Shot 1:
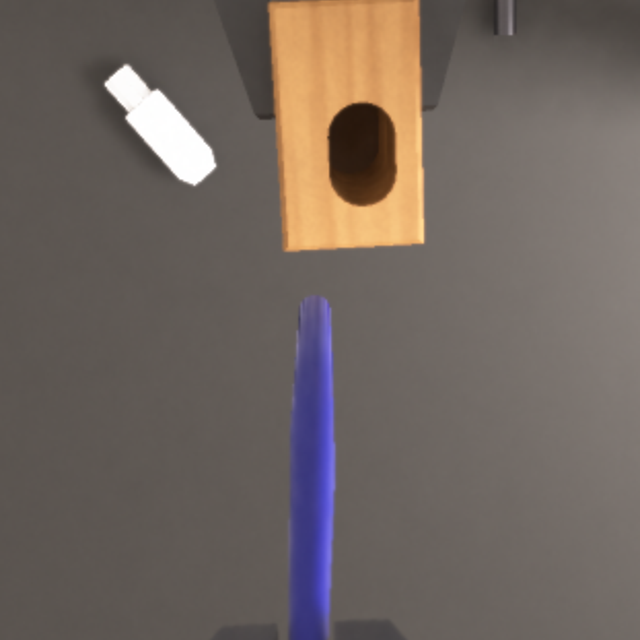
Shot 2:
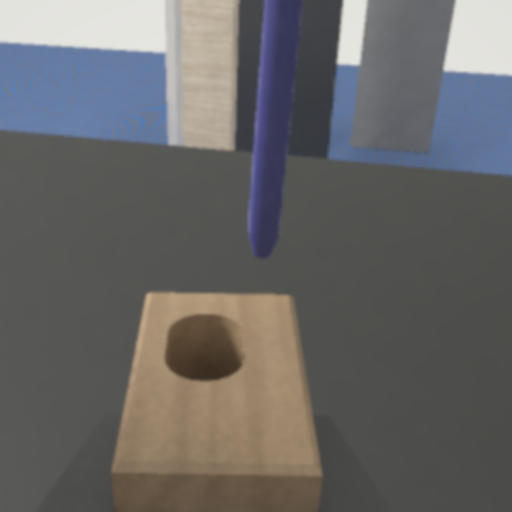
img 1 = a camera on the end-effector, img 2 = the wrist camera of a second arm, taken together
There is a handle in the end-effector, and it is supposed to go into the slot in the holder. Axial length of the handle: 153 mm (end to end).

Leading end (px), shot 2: (261,249)
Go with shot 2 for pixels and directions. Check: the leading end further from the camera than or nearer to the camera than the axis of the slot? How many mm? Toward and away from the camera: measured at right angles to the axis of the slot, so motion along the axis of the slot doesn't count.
27.3 mm further
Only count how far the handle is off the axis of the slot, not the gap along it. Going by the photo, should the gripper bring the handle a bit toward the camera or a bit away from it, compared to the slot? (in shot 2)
A bit toward the camera, 27.3 mm.
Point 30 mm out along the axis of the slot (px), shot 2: (206,137)
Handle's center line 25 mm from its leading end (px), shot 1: (314,368)
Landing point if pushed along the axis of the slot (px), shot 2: (260,259)
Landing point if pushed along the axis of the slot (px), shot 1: (315,316)
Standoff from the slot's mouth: 1.8 mm
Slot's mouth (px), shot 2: (205,345)
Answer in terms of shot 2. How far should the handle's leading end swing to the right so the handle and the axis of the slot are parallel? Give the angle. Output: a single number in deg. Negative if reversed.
+2
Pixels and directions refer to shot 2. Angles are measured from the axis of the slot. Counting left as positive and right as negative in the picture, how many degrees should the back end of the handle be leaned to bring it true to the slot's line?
2°
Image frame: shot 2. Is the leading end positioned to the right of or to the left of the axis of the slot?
Right
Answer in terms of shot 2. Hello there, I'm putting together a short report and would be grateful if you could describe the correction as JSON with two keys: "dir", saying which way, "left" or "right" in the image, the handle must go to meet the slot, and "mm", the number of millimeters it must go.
{"dir": "left", "mm": 8.3}
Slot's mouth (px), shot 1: (362,155)
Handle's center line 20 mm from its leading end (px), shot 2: (271,137)
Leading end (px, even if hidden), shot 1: (315,319)
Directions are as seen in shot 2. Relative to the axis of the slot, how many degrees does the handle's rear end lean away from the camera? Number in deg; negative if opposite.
0
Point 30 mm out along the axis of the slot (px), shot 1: (377,185)
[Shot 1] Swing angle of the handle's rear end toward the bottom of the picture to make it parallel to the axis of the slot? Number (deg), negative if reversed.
0
